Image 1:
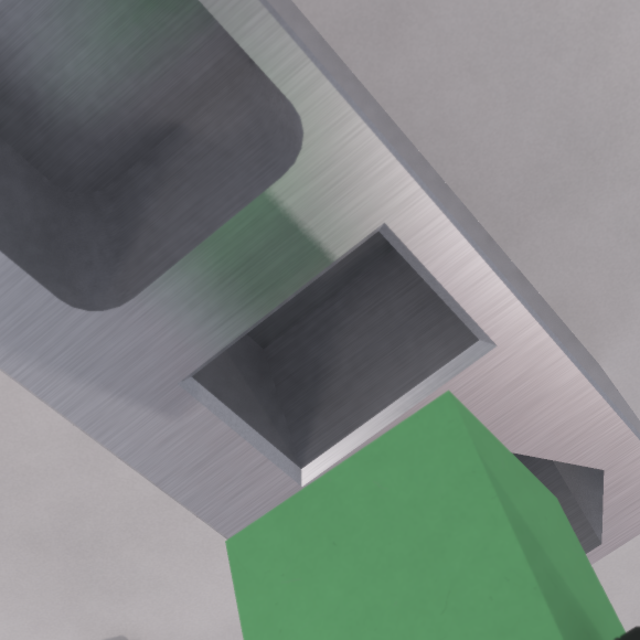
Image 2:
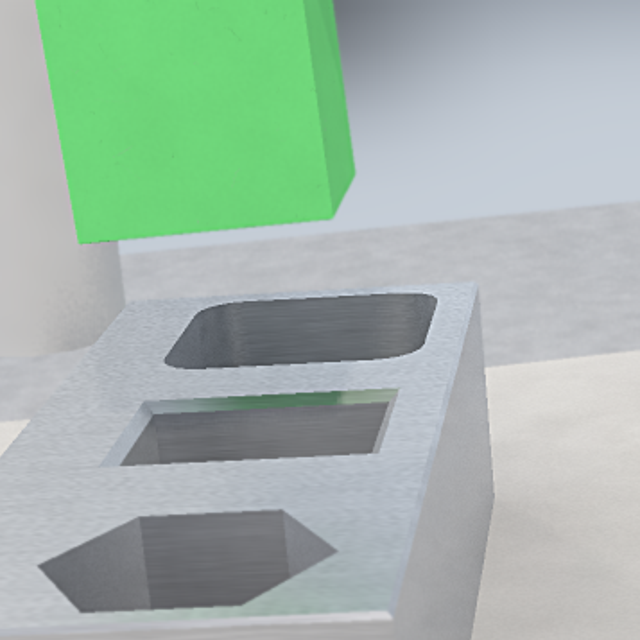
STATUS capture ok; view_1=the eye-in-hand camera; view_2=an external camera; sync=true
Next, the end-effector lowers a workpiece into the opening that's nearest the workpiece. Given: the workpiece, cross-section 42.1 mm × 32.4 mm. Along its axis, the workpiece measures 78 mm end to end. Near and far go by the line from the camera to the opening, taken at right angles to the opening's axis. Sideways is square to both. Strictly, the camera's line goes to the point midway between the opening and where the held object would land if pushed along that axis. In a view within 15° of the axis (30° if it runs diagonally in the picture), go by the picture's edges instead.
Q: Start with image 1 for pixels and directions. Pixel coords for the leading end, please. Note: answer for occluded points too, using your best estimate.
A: (392, 518)

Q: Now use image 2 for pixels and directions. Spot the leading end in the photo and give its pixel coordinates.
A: (222, 208)

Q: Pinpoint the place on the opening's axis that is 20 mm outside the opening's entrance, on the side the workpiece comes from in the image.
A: (243, 314)

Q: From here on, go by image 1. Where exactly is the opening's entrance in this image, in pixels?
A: (340, 364)

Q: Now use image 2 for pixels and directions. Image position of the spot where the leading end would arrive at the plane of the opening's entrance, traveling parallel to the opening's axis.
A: (246, 426)

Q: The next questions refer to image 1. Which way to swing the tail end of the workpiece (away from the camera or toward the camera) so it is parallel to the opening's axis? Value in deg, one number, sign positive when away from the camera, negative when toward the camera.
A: -2

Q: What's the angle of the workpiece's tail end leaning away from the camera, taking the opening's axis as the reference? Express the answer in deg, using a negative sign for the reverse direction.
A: 2

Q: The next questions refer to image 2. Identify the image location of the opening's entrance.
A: (255, 425)

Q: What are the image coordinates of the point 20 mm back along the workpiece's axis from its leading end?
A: (203, 91)

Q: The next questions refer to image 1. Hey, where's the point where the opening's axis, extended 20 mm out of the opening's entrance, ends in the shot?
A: (368, 434)

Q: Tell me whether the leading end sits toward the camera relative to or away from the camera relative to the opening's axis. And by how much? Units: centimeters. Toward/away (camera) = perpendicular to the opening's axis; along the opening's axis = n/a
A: 0.08 cm away

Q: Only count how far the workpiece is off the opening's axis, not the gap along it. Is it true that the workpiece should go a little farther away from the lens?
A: No

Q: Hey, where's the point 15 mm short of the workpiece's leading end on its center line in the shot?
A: (419, 593)

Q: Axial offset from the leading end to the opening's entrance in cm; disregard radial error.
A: 3.86 cm

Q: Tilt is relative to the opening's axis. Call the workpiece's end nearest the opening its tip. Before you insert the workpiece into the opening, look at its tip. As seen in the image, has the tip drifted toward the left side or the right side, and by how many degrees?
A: The right side, 2 degrees

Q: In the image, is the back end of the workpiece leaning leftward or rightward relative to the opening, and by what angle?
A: Leftward, 2°

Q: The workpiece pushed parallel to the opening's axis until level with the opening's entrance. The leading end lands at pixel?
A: (334, 370)

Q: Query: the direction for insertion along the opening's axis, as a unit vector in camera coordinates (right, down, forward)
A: [-0.15, -0.55, 0.82]

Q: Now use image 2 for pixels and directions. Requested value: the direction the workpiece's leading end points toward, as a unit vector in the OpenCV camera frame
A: [0.11, 0.94, 0.33]
